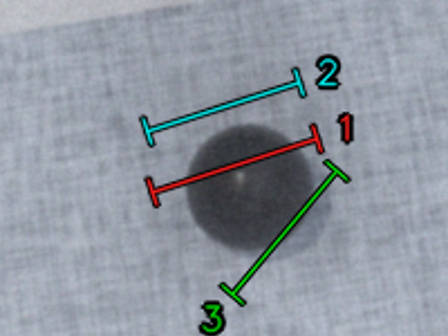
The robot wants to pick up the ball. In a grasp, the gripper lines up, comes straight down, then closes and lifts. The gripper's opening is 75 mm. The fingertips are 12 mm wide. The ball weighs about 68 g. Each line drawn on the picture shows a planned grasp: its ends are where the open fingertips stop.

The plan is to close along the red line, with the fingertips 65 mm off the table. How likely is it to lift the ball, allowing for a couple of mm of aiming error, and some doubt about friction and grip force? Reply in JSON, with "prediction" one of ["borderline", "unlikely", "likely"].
{"prediction": "unlikely"}
